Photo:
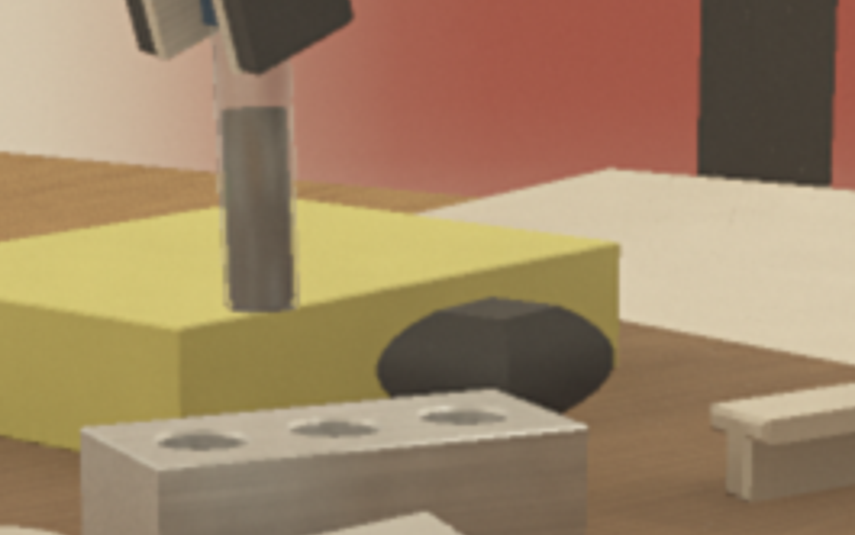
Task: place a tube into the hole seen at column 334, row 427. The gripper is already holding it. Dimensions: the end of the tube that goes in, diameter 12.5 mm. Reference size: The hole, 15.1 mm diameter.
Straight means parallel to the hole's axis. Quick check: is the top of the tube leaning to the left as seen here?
Yes.
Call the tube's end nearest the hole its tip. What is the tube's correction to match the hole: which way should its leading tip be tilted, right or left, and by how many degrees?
Left, 2 degrees
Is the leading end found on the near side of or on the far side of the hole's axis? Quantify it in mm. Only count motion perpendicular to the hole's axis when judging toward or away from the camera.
Can't tell exactly from this view: probably between 19.0 mm to the near side and 7.0 mm to the near side. I'd look again from closer, or from another side.
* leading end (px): (262, 308)
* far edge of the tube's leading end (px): (262, 303)
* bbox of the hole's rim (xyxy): [289, 417, 379, 436]
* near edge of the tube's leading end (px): (261, 313)
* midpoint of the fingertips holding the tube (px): (247, 40)
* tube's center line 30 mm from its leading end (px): (254, 122)
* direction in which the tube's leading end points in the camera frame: [0.03, 0.97, 0.23]
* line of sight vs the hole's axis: 78°
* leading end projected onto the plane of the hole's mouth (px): (263, 440)
